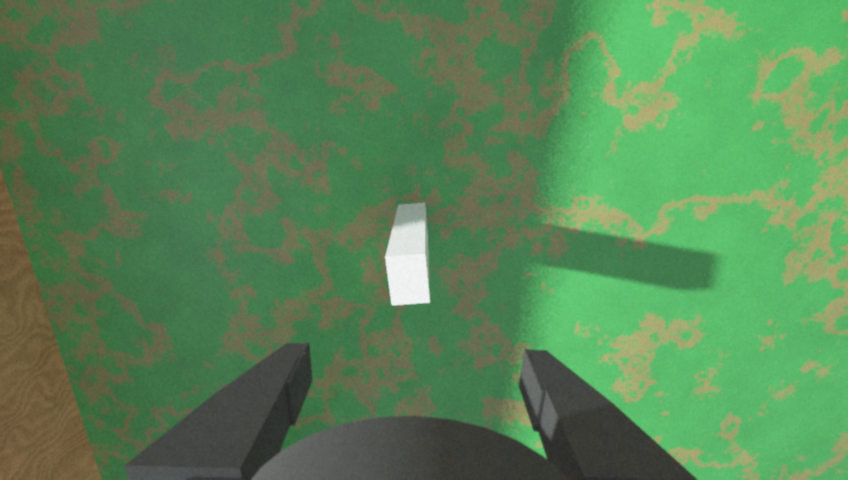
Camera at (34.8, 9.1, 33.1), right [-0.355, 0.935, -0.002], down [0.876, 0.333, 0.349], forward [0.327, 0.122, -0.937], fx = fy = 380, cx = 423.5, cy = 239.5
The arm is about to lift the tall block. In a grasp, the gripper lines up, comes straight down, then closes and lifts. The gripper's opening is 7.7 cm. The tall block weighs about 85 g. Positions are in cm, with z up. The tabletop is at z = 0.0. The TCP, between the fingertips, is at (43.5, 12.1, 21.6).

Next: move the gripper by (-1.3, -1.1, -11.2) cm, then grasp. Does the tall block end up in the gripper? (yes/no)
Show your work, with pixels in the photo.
Open fingertips: (348, 224) and (471, 228)
Their height above the table: 10.4 cm
Way in: clear.
Between the pads: nothing. They close 0.3 cm to the side of it.
Answer: no

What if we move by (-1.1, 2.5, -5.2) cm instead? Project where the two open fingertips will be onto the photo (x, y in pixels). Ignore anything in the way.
(394, 290) and (550, 294)

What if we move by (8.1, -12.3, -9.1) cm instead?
(126, 308) and (251, 312)

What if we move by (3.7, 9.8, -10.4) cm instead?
(478, 346) and (590, 349)
